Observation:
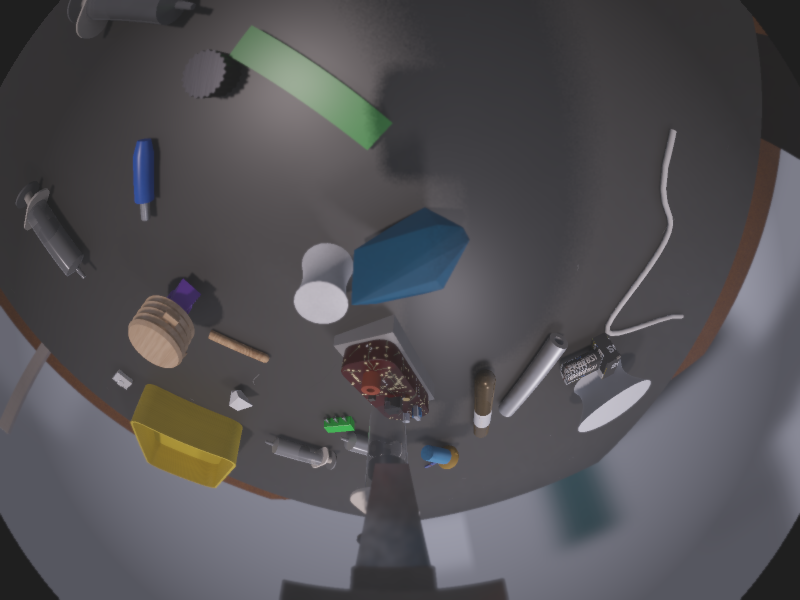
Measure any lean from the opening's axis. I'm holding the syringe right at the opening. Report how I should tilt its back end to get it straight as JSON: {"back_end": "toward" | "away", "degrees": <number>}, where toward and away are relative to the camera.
{"back_end": "away", "degrees": 19}

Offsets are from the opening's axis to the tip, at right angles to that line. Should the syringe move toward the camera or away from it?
toward

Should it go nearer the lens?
Yes

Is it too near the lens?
No

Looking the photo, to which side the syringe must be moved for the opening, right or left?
Left

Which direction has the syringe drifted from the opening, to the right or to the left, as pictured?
It has drifted to the right.
